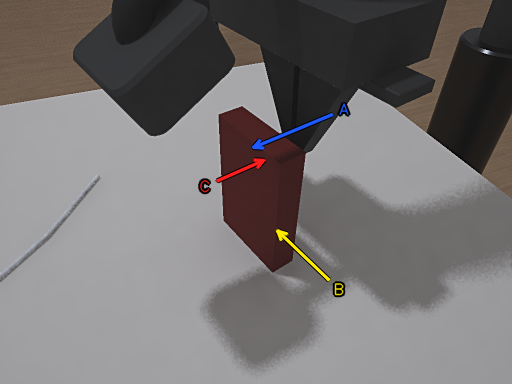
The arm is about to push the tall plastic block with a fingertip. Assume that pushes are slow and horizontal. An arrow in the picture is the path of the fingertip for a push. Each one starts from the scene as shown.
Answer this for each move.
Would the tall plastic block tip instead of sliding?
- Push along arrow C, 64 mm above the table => Yes.
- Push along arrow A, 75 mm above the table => Yes.
